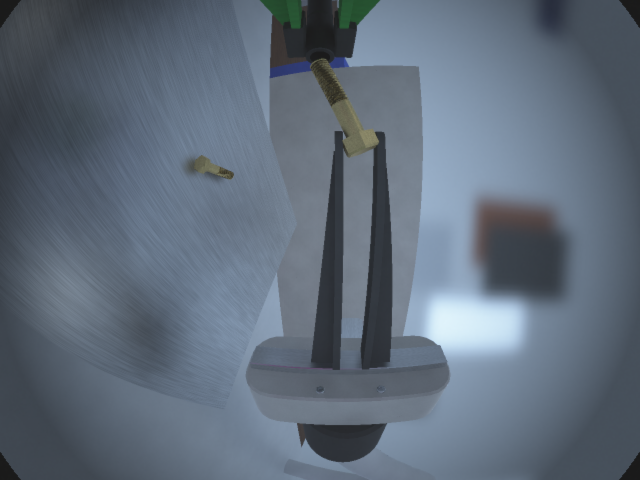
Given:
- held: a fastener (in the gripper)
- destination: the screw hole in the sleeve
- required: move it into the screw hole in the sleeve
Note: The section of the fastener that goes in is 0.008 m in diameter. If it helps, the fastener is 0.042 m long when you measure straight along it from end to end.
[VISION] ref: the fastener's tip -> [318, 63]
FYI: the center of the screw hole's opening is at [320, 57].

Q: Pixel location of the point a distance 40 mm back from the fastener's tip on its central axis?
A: [360, 145]

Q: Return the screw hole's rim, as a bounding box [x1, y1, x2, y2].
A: [309, 51, 330, 63]

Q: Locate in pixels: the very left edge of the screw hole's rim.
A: [309, 57]

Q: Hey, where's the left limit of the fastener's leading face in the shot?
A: [309, 66]

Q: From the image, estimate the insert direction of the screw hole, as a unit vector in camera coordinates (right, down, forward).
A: [0.00, -1.00, -0.04]

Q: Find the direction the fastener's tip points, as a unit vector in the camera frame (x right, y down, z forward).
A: [-0.40, -0.90, -0.15]

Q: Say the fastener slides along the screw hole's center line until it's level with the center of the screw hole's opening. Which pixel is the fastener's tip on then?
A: [318, 54]

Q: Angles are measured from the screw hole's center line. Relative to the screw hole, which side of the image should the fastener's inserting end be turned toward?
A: Right

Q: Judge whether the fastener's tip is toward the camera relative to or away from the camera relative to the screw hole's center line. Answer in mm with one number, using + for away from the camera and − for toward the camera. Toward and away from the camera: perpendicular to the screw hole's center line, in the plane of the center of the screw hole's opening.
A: -2.2

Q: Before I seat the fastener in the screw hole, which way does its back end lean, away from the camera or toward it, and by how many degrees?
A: Away from the camera, by 6.8 degrees.

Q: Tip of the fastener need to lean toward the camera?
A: No

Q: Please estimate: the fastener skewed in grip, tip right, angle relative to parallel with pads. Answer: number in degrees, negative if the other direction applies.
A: -23.1
